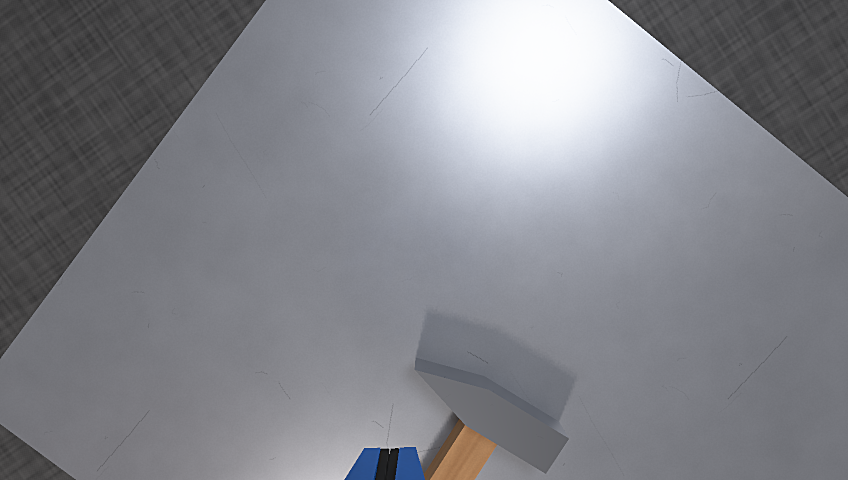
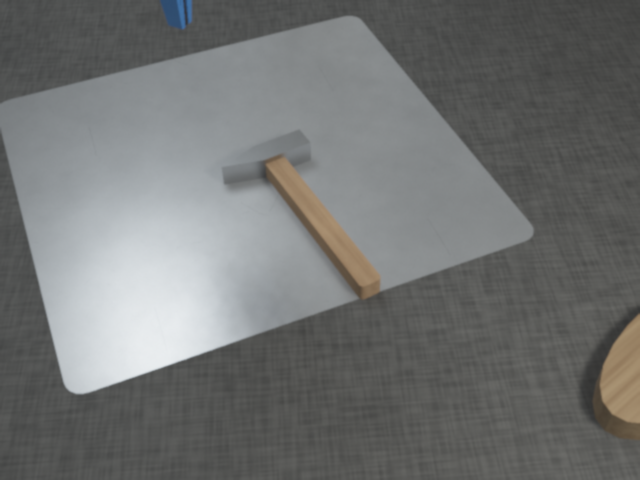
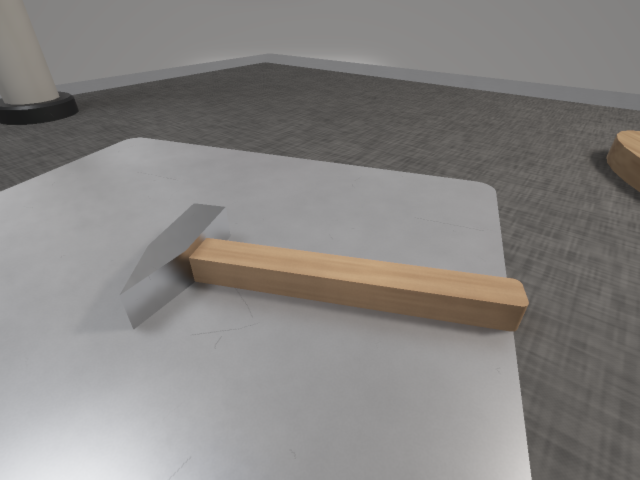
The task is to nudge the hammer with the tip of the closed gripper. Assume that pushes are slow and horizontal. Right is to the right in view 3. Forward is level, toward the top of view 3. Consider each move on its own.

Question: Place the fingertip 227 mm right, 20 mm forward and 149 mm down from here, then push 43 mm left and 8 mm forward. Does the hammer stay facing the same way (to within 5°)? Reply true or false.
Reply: true

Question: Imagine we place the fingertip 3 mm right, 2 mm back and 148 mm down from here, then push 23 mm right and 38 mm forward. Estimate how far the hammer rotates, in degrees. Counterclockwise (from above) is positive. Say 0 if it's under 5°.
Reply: 17

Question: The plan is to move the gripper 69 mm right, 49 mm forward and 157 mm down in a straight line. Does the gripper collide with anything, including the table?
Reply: Yes

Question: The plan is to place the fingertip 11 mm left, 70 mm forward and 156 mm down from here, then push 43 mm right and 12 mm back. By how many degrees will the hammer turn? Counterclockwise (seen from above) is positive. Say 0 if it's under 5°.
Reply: 0

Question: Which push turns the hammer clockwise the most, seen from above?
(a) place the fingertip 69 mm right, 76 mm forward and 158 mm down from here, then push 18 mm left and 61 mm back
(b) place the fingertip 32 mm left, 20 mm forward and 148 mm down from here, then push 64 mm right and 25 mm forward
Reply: (a)

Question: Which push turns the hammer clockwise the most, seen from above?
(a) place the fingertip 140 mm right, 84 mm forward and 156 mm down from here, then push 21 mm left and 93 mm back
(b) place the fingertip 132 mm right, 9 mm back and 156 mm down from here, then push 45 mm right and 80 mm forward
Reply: (a)
